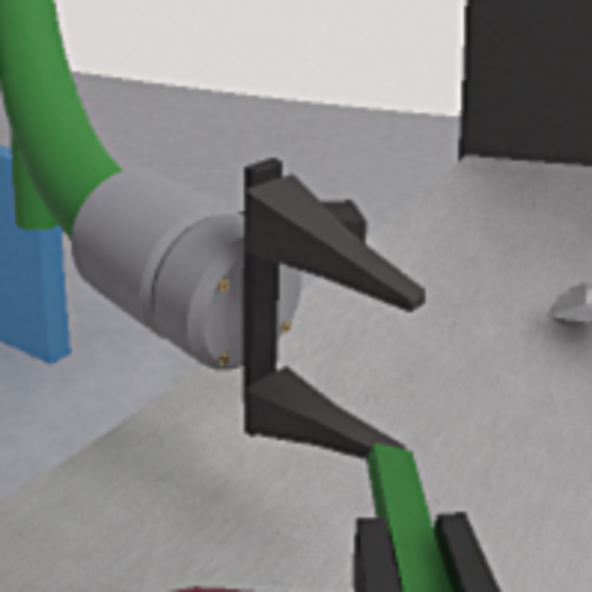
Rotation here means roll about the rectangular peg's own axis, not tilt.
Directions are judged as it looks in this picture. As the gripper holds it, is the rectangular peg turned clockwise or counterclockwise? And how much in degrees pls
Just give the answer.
16° clockwise
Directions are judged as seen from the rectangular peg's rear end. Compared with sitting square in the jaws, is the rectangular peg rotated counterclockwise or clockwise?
clockwise
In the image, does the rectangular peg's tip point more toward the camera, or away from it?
away
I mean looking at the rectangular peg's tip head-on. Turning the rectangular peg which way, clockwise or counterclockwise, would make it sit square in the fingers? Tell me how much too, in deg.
16° clockwise
